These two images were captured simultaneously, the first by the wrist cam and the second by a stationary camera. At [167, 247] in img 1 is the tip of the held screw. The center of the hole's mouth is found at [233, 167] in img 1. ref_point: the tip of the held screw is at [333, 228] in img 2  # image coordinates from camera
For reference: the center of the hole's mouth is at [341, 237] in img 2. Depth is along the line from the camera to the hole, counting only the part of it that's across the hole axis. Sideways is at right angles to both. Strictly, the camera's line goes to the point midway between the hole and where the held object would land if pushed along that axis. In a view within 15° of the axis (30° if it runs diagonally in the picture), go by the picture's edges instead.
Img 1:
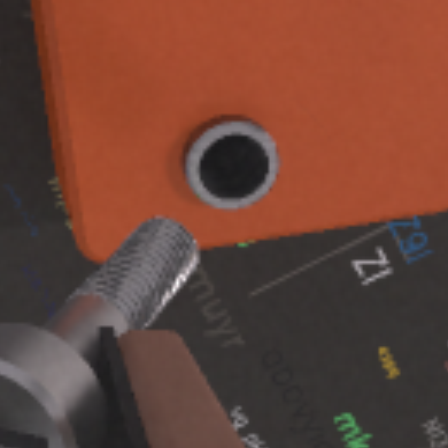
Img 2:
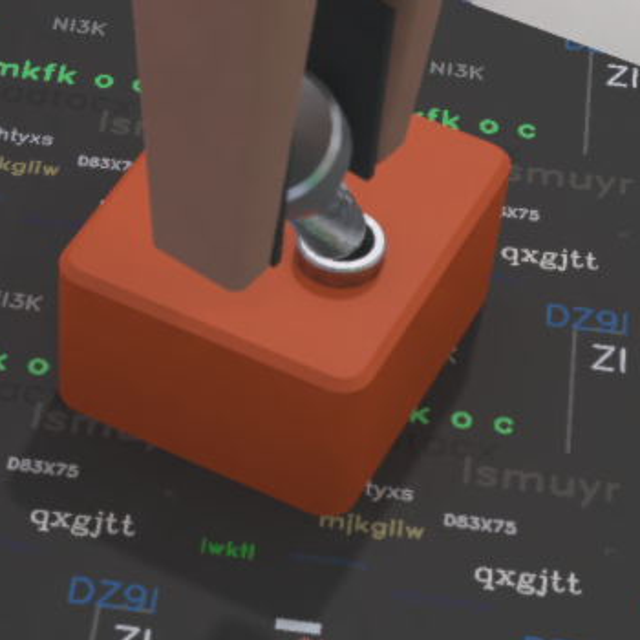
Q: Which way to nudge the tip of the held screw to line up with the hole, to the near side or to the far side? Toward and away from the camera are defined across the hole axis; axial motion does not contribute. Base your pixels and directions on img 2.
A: far side

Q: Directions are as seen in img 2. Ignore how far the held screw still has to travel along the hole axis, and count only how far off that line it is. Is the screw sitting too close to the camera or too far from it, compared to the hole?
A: Too close

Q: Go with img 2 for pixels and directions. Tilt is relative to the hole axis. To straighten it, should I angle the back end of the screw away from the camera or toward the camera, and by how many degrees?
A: Away from the camera, 31 degrees

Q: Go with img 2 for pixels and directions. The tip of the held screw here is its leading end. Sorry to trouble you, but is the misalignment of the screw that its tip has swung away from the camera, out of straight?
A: Yes

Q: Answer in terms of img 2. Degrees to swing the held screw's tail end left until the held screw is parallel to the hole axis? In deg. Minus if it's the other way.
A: -12

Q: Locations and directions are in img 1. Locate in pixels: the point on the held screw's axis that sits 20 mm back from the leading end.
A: [90, 333]

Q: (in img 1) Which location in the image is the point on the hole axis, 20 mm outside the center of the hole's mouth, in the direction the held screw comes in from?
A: [278, 235]

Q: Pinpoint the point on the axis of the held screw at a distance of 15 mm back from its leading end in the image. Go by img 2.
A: [310, 194]

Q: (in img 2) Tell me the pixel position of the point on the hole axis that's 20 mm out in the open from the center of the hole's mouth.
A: [356, 119]

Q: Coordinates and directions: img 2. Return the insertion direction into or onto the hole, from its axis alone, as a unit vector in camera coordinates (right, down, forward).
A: [-0.02, 0.60, 0.80]

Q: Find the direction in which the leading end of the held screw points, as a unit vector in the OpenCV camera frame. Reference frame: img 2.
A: [0.25, 0.13, 0.96]

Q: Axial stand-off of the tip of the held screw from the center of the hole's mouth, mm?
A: 12.6 mm

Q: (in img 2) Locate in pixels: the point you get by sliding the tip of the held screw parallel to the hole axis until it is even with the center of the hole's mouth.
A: [325, 301]

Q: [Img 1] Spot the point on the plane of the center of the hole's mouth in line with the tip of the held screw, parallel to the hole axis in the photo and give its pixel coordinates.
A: [148, 204]

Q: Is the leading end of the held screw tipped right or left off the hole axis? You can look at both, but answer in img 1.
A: right

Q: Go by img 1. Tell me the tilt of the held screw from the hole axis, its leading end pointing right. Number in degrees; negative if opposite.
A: +31
